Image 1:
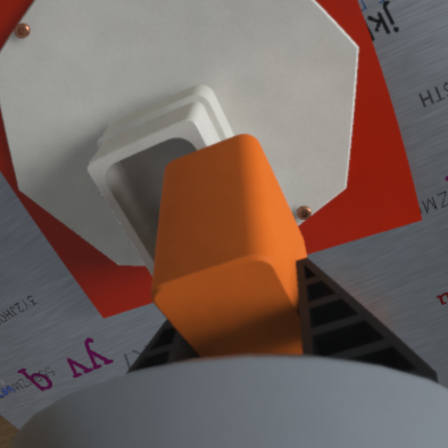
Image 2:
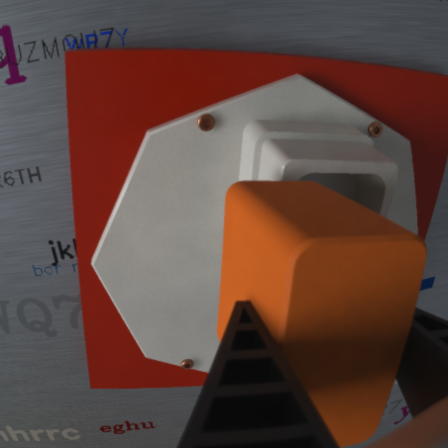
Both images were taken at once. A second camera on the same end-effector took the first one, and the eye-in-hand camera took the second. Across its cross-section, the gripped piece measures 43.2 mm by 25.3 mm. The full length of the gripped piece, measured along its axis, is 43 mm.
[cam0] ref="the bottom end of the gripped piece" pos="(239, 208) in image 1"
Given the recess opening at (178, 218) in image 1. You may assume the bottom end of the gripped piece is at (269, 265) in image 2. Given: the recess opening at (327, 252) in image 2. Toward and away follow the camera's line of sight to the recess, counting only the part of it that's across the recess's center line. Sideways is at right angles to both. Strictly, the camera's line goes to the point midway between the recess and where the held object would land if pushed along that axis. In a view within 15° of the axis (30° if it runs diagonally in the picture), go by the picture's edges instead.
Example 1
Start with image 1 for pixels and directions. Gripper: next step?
Tilt the gripped piece's rear end 7 degrees left and 9 degrees toward the camera, pivoting on its leading end. Move the gripped piece 16.0 mm left and 10.3 mm away from the camera. Then push it straight in.
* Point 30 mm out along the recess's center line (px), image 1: (160, 279)
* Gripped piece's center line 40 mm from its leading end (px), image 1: (247, 325)
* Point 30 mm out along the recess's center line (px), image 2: (377, 322)
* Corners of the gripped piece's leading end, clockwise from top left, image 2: (228, 183), (321, 183), (301, 333), (218, 339)
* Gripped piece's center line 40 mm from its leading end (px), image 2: (336, 352)
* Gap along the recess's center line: 5.9 mm
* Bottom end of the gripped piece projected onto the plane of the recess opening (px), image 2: (263, 253)
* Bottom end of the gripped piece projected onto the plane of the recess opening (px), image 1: (239, 198)
